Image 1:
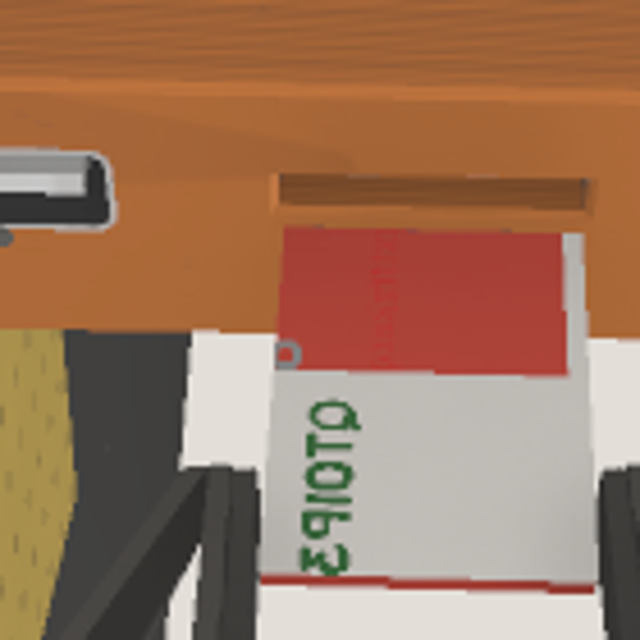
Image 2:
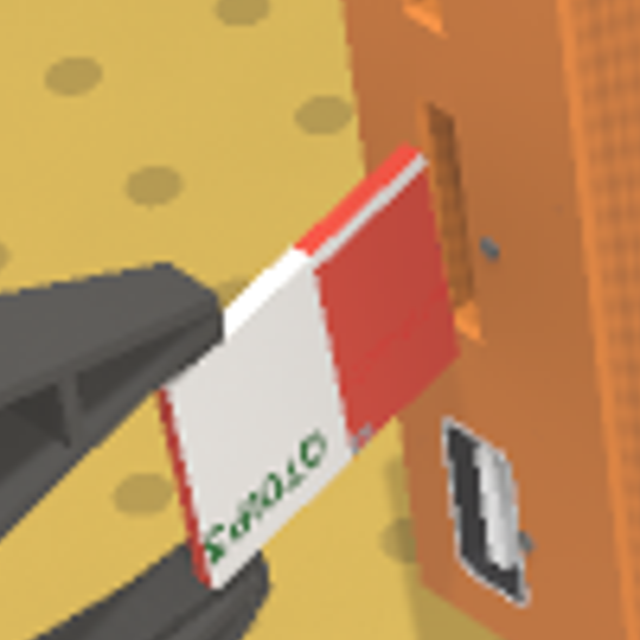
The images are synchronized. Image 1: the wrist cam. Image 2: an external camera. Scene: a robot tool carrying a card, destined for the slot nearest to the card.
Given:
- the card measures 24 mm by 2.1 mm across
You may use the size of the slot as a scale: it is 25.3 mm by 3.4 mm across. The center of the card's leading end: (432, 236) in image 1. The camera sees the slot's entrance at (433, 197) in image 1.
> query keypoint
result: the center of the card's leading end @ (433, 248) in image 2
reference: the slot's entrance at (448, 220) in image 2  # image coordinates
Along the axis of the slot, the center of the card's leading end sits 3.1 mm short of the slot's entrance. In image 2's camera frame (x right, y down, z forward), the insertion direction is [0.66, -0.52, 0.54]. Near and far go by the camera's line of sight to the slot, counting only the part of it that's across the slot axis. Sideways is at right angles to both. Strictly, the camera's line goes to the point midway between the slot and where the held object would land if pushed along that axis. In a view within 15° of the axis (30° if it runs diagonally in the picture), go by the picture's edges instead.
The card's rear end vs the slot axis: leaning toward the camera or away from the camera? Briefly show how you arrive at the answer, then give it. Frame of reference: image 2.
If it were straight, the card would be seen about 63° from end-on
It's seen about 61° from end-on
Its rear end leans 63 - 61 = 2° toward the camera, so its leading end points away from the camera
Answer: toward

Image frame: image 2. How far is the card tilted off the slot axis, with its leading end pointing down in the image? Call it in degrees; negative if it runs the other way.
-5
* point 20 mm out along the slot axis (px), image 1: (439, 383)
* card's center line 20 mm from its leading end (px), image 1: (429, 442)
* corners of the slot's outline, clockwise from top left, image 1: (277, 179), (590, 185), (585, 215), (278, 209)
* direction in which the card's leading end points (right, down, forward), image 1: [0.03, -0.84, 0.54]
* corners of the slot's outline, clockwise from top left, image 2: (419, 102), (448, 120), (475, 335), (447, 317)
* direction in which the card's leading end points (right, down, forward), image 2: [0.58, -0.58, 0.57]
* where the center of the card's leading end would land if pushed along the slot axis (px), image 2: (459, 228)
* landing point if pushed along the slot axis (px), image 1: (431, 210)
